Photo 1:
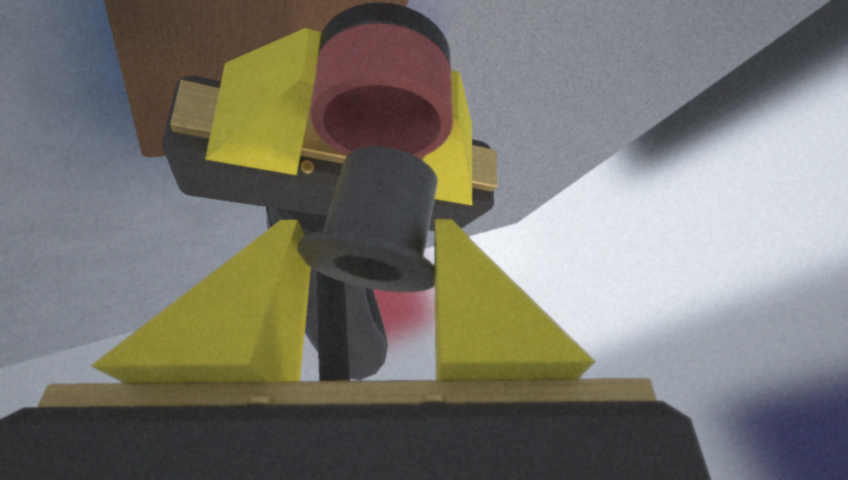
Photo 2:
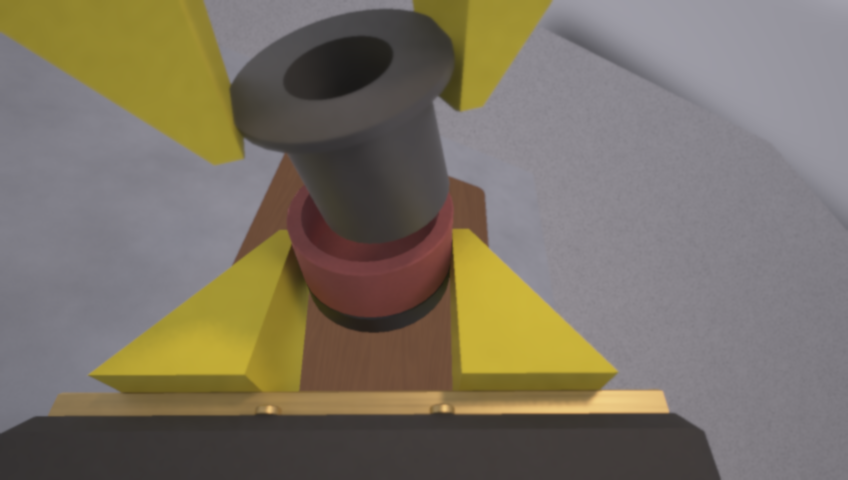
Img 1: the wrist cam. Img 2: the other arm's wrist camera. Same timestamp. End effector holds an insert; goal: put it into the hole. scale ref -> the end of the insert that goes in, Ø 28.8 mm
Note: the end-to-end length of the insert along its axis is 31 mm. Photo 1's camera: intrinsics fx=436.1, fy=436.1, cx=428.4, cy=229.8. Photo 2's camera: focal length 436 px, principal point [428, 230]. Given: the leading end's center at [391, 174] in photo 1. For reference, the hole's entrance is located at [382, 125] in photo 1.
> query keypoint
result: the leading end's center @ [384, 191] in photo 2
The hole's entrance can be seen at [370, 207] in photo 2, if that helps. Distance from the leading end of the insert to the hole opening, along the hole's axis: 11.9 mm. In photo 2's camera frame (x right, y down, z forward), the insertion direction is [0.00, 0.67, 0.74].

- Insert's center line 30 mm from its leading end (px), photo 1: [368, 267]
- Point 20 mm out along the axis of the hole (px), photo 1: [380, 185]
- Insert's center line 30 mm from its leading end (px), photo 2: [339, 69]
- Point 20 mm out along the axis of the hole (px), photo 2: [361, 142]
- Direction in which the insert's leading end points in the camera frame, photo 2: [0.18, 0.62, 0.76]
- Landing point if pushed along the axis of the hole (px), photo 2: [388, 227]
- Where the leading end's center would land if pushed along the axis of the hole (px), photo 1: [391, 141]

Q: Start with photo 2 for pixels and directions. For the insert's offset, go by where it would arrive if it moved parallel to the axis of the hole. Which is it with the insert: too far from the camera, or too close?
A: Too close to the camera, 7.6 mm.

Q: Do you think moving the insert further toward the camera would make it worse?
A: Yes

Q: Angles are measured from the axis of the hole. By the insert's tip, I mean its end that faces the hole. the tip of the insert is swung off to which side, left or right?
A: right

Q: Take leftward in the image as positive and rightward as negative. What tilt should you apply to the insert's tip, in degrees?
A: 11°

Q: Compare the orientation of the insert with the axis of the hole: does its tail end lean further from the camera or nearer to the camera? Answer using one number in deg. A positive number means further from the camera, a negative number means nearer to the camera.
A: -1

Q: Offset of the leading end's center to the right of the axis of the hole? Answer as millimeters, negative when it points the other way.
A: +3.8

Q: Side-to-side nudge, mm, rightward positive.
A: -3.8 mm

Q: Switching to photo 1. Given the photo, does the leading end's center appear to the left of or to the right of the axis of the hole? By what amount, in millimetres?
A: Right, 3.0 mm

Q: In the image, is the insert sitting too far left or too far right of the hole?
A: Right
